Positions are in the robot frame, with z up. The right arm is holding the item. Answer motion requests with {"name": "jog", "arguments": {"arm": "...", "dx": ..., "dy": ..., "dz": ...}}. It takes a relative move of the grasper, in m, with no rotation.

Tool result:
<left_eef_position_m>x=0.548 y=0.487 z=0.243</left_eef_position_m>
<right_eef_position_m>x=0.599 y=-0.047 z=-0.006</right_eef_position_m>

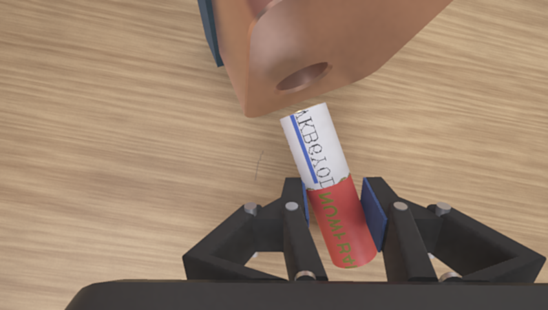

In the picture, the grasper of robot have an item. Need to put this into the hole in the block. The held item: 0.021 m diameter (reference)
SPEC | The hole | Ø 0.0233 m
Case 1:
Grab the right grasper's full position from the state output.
x=0.599 y=-0.047 z=-0.006
